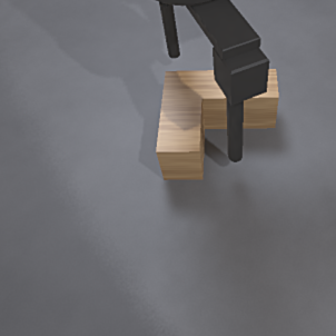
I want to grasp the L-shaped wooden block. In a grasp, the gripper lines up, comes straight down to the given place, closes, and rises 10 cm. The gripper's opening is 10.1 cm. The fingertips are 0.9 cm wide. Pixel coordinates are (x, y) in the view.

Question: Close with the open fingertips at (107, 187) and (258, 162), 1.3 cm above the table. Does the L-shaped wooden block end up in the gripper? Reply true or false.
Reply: false
